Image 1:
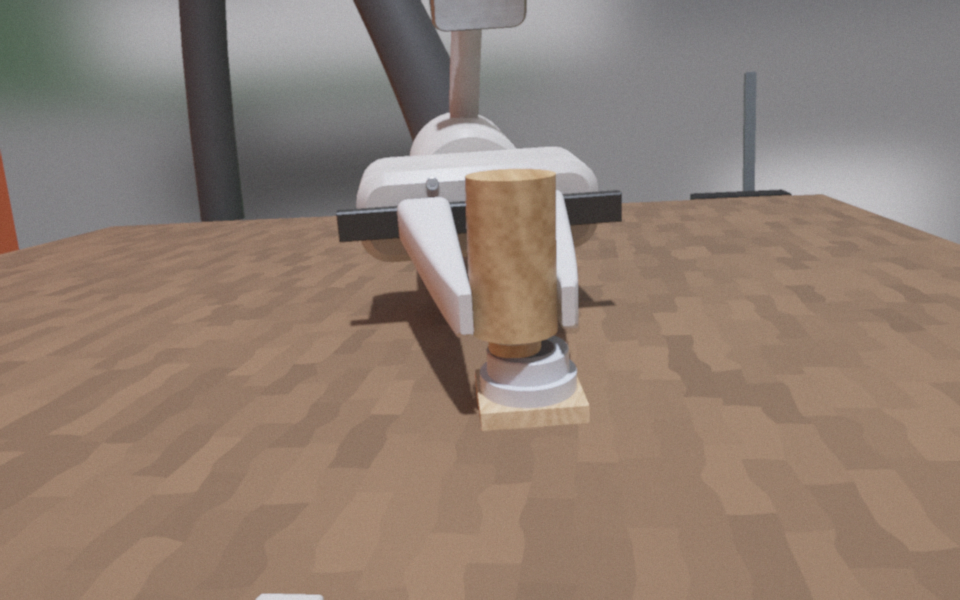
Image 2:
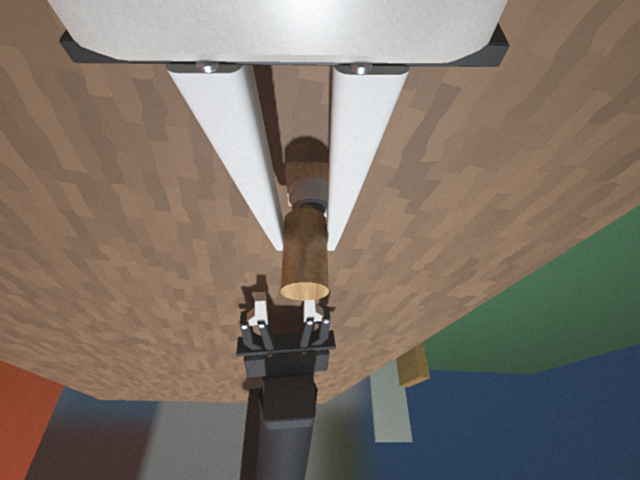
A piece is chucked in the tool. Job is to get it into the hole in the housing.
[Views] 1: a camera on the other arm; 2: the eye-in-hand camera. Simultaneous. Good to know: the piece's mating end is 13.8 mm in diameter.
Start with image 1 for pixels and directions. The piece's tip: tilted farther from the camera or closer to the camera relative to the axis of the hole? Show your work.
Tip at [514, 349]
30 mm back along its center line: [511, 237]
If it were straight, that would be at [509, 239]
The difference has a component of 1.7 px farther from the camera
At about 1.03 px/mm, that's 1.7 / 1.03 = 1.7 mm
Its tail end leans asin(1.7 / 30) = 3° that way, so its tip points closer to the camera
=> Closer
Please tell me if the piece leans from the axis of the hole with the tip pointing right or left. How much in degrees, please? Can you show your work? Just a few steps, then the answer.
Tip at [514, 349]
30 mm back along its center line: [511, 237]
If it were straight, that would be at [509, 239]
The difference has a component of 1.9 px right
At about 3.98 px/mm, that's 1.9 / 3.98 = 0.5 mm
Its tail end leans asin(0.5 / 30) = 1° that way, so its tip points left
=> Left, 1°
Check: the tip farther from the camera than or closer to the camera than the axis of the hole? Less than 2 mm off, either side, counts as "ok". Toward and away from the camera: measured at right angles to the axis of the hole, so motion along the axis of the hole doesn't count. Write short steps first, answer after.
Image 1: tip at [514, 349], hole at [527, 347]
Image 2: tip at [305, 212], hole at [311, 209]
Let g be the gap along the axis, d the offset away from image 1's camera, and s the offset to the right in image 1
s ≈ -3.3 mm
In image 1 it looks -0.5 mm out along the axis: 0.92 g + 0.39 d = -0.5
In image 2 it looks 1.7 mm out along the axis: 0.83 g - 0.55 d + 0.05 s = 1.7
Solving: g = 0.5 mm, d = -2.6 mm
=> Closer
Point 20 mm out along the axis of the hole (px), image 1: [524, 275]
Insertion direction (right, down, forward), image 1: [0.05, 0.94, 0.33]
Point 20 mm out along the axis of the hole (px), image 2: [311, 242]
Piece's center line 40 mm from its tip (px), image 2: [304, 280]
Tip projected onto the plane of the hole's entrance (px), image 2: [305, 211]
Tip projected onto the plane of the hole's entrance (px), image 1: [514, 351]
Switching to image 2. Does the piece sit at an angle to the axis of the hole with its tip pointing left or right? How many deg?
Left, 1°
